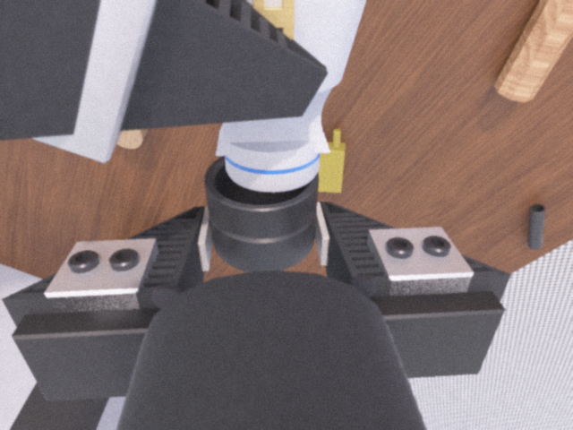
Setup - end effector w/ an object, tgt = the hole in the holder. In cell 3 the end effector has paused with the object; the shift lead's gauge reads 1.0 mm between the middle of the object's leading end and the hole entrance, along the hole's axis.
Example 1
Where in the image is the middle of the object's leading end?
[272, 168]
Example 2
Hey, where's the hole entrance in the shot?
[261, 174]
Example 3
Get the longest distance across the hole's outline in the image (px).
94 px
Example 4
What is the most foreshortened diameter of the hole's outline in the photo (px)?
52 px
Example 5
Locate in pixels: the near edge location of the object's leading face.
[274, 191]
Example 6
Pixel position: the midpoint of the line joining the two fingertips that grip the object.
[301, 47]
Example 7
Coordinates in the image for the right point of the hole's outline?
[308, 173]
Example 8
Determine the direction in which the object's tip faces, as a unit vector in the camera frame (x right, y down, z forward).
[0.00, 0.82, 0.58]
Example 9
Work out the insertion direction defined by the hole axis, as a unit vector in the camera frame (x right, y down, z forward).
[-0.01, 0.77, 0.63]
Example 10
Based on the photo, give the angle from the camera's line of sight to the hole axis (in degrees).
56.7°
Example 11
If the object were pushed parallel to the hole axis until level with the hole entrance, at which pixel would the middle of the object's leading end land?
[272, 171]
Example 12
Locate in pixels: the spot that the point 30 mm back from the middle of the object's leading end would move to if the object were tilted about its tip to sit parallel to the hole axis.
[270, 53]
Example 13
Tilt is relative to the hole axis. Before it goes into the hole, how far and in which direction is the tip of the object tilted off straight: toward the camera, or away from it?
3.9° toward the camera
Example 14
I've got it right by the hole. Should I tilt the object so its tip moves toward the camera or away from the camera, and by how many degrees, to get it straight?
Tip away from the camera, 3.9°
